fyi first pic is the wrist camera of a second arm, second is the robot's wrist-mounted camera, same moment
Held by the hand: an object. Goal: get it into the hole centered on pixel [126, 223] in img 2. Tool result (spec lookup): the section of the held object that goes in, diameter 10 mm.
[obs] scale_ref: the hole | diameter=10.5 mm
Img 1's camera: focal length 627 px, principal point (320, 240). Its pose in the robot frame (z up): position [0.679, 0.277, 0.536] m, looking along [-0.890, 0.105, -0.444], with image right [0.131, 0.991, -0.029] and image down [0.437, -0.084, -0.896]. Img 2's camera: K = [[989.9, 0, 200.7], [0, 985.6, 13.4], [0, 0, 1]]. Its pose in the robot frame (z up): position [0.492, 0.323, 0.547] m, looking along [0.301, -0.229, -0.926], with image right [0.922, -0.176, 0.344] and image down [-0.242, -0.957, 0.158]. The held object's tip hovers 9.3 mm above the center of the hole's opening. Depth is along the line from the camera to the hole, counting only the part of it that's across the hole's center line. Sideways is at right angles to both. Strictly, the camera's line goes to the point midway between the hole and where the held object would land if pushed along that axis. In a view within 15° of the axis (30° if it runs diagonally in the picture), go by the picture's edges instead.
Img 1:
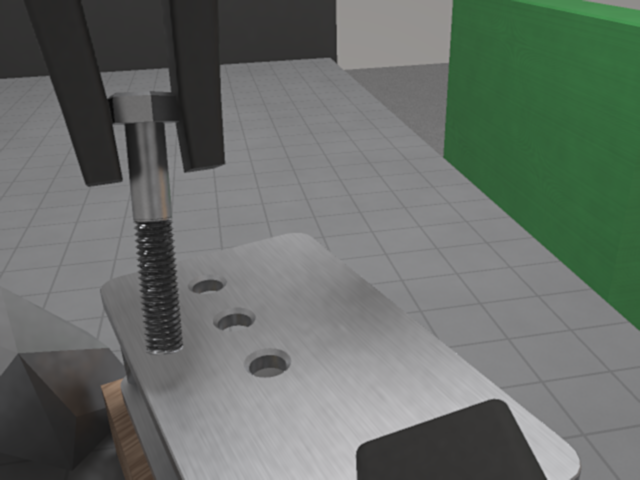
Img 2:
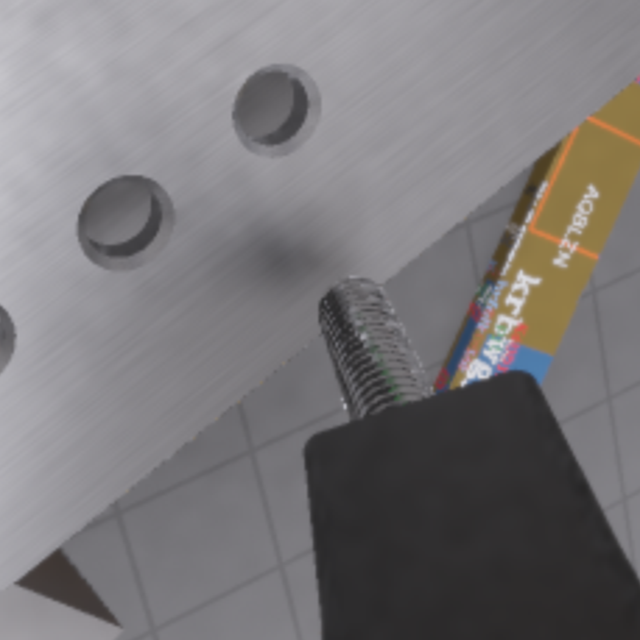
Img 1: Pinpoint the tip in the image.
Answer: (164, 349)

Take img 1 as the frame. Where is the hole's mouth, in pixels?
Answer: (234, 319)

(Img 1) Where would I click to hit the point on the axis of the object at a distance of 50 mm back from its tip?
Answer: (147, 156)

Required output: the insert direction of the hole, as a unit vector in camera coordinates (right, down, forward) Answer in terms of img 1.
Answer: [0.03, 0.90, 0.44]

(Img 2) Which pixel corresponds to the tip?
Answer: (353, 309)

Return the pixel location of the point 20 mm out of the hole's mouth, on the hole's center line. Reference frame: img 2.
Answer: (176, 287)

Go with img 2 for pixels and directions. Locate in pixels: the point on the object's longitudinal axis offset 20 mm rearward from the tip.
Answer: (387, 397)

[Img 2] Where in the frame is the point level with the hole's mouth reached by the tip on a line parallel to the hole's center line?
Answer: (321, 280)

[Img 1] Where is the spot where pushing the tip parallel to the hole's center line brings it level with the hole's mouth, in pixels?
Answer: (169, 377)

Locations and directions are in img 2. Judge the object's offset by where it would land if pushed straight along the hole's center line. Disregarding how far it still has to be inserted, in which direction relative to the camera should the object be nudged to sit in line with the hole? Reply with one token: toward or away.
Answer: toward

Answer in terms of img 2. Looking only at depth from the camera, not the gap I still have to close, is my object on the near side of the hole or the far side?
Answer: It's on the far side.

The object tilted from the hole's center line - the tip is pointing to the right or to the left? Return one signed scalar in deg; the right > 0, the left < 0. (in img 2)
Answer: +15

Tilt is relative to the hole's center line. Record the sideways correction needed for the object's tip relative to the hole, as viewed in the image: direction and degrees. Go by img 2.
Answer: Left, 15°
